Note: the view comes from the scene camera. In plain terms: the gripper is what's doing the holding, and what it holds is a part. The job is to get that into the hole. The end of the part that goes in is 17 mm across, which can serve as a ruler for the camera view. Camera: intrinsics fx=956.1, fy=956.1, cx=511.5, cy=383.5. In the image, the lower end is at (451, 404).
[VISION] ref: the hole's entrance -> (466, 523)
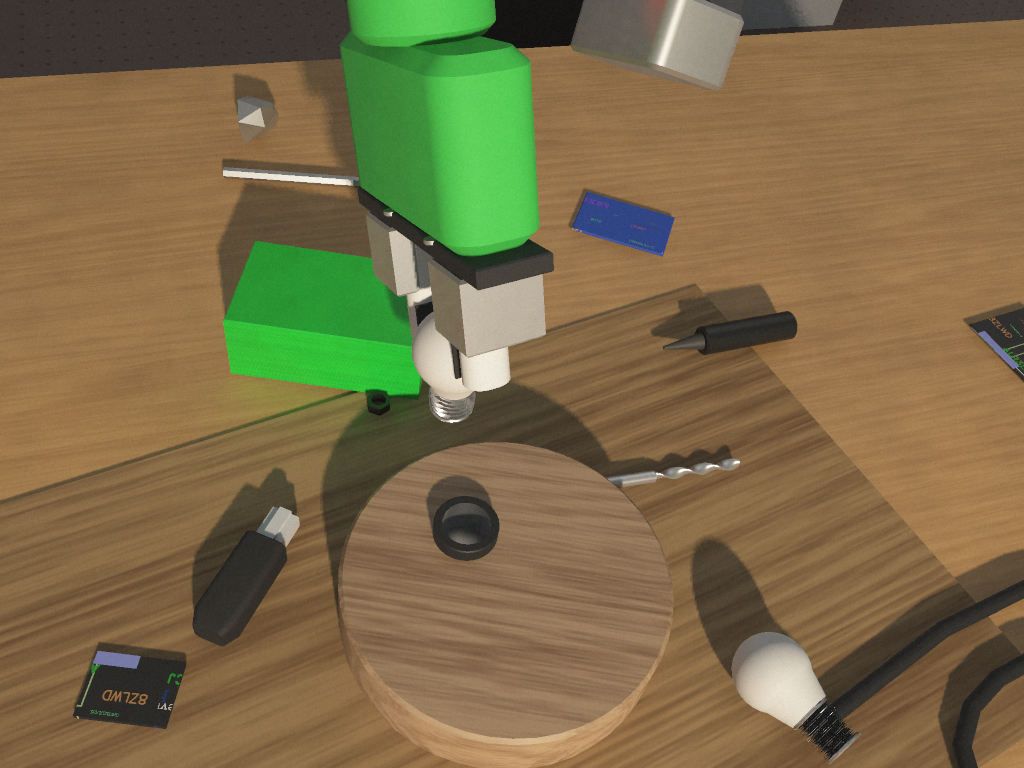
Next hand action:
Swing the part's back end 8° away from the camera, pivoting on its lower end. Shift the part 11.7 mm right and 25.2 mm towards the camera. Then guide it straight in.

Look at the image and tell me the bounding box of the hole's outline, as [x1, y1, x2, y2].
[442, 502, 490, 544]

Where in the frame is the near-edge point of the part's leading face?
(448, 422)

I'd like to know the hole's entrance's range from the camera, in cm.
36.9 cm

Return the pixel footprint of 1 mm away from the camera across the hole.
2.2

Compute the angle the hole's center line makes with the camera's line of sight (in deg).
32°

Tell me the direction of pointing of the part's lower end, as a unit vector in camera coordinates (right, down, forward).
[-0.09, 0.53, 0.84]

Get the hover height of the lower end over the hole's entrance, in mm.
38.8 mm

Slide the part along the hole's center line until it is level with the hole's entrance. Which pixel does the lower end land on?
(444, 465)

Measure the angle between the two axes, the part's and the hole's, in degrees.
8°
